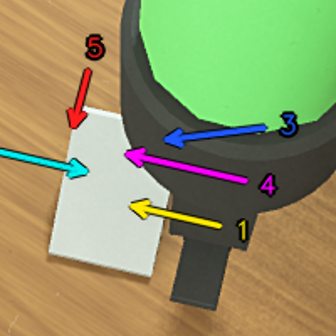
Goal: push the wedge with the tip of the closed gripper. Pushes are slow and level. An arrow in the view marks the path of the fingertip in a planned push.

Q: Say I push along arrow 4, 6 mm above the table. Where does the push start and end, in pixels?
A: From [245, 180] to [128, 154]

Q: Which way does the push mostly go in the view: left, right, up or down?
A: left

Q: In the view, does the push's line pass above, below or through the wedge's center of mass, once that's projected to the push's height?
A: Above it

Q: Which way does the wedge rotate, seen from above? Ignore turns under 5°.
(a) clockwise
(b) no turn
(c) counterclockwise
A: c
